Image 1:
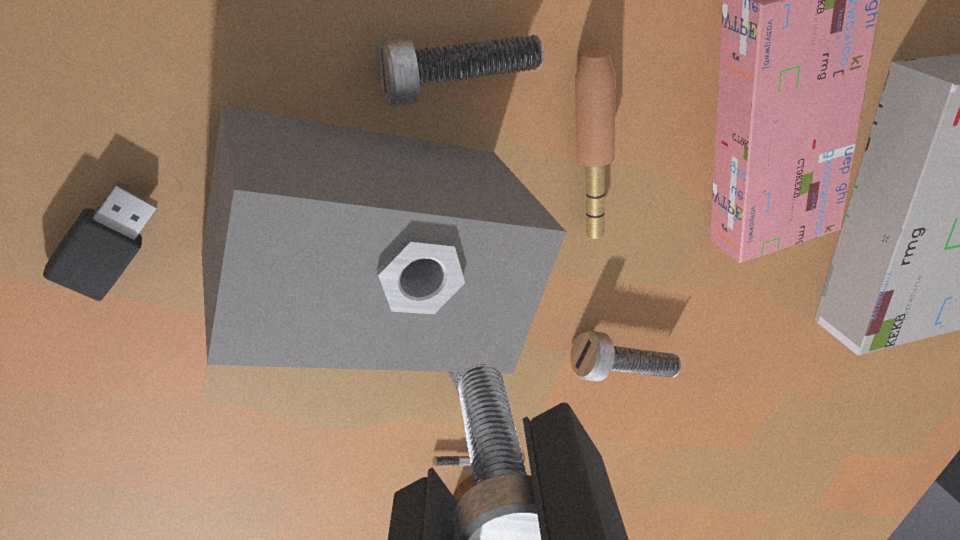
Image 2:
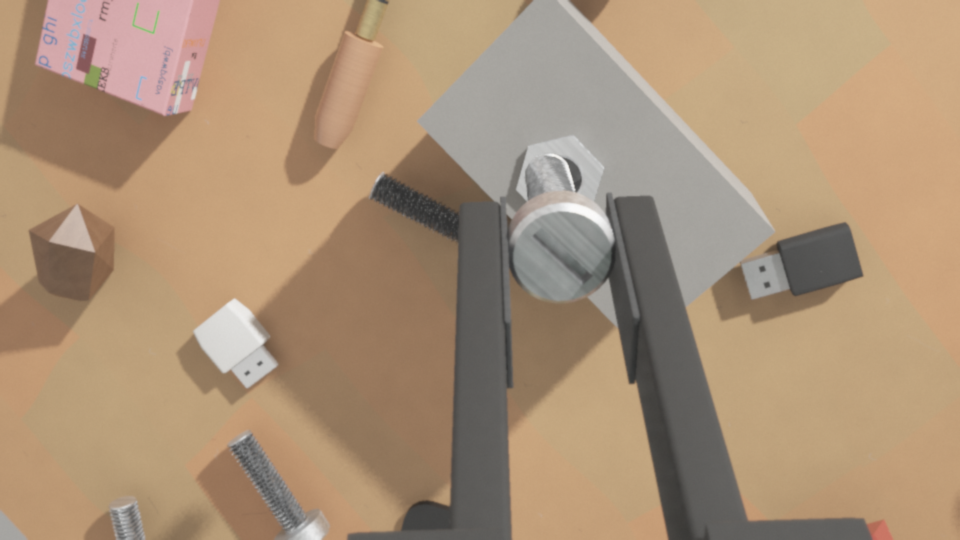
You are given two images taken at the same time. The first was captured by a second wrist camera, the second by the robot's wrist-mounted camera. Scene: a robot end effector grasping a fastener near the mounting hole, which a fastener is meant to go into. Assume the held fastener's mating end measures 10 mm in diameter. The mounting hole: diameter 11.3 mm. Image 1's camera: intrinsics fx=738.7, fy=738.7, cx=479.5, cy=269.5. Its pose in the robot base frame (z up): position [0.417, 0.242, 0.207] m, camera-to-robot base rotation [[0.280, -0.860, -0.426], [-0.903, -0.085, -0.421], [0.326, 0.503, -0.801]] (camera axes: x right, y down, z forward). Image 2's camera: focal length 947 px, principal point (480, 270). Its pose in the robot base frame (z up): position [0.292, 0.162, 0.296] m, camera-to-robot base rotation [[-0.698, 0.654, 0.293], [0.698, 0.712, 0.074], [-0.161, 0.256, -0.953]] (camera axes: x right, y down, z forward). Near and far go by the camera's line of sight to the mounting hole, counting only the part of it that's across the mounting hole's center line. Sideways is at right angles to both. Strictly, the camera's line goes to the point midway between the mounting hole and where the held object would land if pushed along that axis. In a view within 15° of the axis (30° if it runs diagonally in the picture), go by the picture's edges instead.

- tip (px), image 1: (480, 381)
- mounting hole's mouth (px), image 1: (422, 279)
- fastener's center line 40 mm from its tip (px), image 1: (510, 524)
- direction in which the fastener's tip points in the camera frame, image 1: [-0.12, -0.47, 0.87]
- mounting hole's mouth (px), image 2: (559, 179)
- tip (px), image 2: (547, 174)
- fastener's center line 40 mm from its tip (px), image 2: (560, 244)
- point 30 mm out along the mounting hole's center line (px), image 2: (548, 201)
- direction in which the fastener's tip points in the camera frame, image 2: [0.01, -0.41, 0.91]
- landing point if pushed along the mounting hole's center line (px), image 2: (559, 152)
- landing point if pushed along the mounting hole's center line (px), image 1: (436, 297)

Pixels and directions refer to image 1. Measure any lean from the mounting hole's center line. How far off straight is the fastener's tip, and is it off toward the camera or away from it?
8°, away from the camera

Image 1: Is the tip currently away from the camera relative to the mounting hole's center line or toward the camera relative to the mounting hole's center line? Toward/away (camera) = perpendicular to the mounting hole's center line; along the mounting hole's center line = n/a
away

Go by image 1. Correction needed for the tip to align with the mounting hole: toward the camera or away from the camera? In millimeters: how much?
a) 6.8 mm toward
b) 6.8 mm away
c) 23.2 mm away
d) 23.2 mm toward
a

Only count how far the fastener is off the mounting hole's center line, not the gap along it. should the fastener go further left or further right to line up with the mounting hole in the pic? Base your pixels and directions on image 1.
further left

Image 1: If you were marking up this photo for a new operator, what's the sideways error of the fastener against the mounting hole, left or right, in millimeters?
Right, 0.9 mm

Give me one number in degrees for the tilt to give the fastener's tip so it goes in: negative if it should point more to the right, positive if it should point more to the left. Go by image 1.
+10°

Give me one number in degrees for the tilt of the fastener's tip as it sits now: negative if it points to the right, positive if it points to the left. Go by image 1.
-10°
